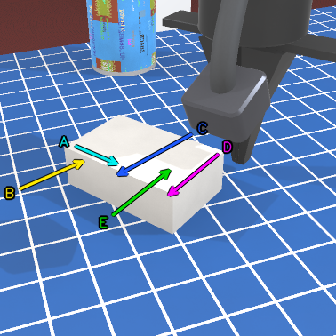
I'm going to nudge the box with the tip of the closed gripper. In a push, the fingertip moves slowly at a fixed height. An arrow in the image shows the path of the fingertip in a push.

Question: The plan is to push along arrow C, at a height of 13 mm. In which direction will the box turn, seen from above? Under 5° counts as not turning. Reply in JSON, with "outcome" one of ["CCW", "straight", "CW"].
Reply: {"outcome": "CCW"}
